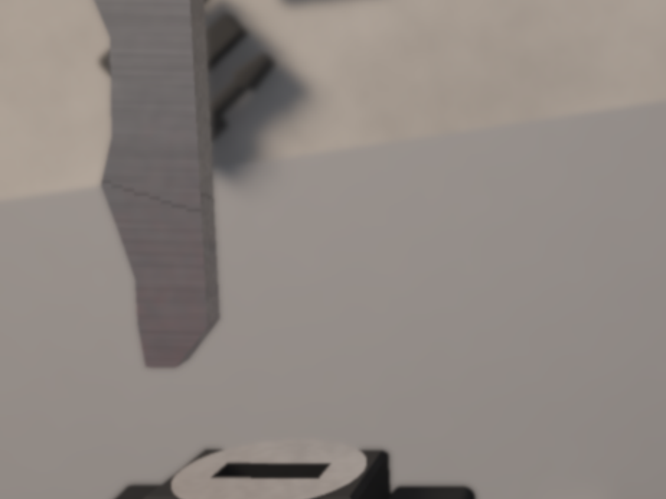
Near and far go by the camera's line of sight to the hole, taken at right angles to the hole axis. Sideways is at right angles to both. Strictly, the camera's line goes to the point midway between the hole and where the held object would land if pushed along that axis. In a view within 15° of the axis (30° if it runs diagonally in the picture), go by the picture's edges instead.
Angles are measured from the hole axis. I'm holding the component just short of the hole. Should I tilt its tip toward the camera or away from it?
Toward the camera.

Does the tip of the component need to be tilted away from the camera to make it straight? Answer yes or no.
no

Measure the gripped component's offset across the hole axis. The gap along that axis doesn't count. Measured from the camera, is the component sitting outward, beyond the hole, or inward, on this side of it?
Outward

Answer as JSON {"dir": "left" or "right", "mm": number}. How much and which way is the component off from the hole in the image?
{"dir": "left", "mm": 6.1}

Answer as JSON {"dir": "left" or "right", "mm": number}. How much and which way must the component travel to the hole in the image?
{"dir": "right", "mm": 6.1}
